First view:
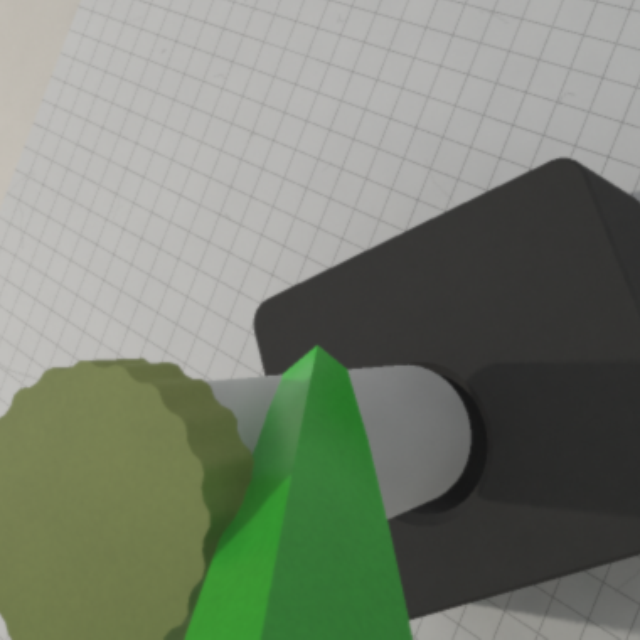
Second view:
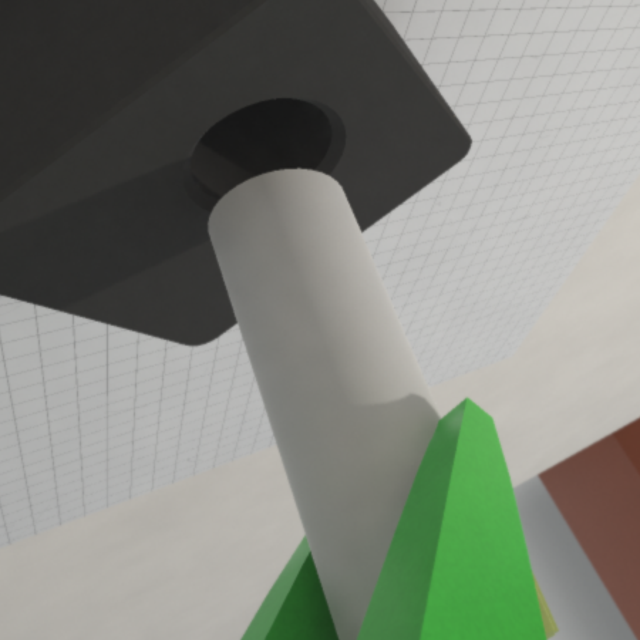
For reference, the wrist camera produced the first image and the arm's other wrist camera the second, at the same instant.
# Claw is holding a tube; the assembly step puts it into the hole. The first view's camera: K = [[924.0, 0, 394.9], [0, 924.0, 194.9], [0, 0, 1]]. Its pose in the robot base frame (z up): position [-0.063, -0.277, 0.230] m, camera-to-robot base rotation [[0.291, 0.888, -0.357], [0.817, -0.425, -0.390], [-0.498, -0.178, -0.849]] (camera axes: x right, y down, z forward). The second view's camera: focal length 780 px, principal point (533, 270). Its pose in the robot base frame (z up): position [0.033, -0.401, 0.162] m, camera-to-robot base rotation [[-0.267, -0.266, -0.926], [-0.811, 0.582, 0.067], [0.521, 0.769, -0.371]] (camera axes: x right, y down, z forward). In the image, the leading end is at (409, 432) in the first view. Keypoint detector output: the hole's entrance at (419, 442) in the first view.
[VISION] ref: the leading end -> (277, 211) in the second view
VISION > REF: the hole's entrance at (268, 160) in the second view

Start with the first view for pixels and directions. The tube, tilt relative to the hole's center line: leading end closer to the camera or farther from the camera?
Farther
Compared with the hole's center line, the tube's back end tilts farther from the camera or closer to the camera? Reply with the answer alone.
Closer
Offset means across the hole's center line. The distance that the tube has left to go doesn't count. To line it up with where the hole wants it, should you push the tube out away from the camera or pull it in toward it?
Push out
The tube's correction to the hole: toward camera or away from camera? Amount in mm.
Away from camera, 3.2 mm.
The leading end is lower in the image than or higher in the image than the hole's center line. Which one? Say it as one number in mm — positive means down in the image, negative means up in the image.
-2.0
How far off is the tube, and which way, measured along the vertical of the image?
2.0 mm toward the top
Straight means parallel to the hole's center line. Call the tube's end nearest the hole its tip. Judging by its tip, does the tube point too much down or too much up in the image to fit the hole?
up
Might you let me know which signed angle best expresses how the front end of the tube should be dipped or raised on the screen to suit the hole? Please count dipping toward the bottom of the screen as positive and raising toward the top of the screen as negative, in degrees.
+4°
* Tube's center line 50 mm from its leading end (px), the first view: (264, 469)
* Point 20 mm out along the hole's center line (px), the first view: (365, 448)
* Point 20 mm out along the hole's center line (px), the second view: (313, 241)
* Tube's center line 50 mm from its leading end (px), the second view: (369, 455)
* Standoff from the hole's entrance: 9.6 mm
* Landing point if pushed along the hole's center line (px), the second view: (257, 173)
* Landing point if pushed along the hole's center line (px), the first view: (433, 430)
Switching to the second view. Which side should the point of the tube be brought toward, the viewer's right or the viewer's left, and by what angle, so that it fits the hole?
The viewer's left, 6°
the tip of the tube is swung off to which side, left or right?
right
